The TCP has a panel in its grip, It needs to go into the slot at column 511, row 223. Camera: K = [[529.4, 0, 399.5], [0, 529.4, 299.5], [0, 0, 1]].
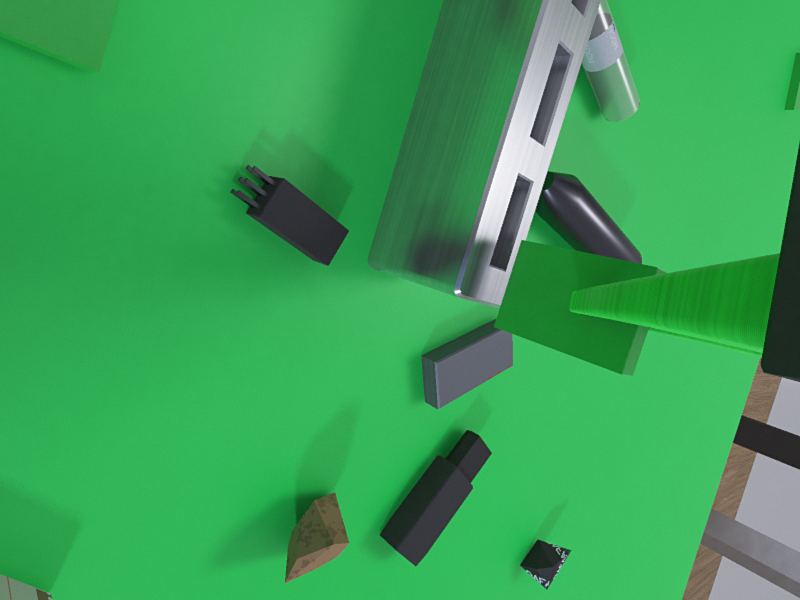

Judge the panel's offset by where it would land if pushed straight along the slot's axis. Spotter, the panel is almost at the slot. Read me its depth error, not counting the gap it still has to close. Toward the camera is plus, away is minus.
+2 mm
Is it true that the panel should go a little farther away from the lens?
Yes
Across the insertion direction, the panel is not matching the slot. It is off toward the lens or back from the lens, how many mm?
Toward the lens, 2 mm.
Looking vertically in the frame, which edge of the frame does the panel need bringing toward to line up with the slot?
The top edge
